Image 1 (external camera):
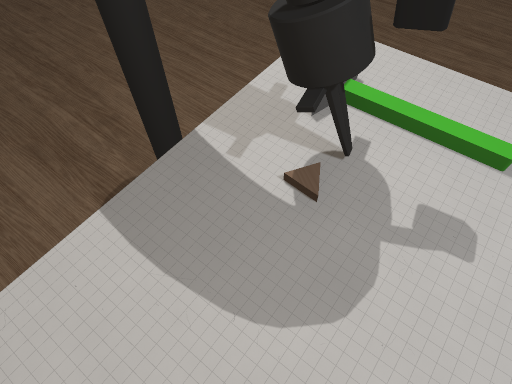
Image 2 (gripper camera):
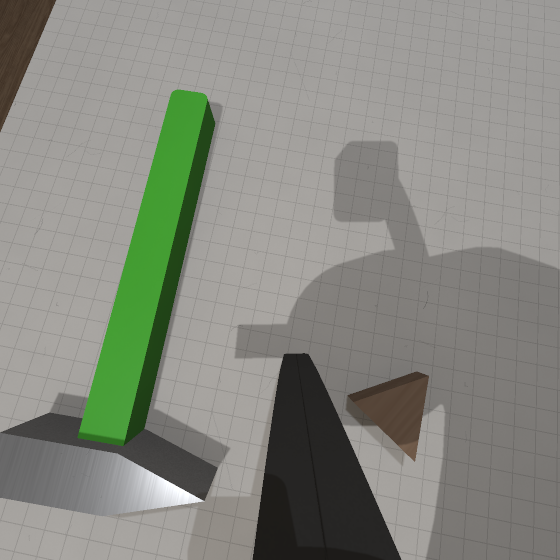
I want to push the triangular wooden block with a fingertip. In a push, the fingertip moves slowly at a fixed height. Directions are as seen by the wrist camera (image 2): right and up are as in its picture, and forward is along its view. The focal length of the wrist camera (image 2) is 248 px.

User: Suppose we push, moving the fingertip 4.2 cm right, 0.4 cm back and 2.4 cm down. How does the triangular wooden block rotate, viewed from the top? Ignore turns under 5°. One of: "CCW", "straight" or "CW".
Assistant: CCW
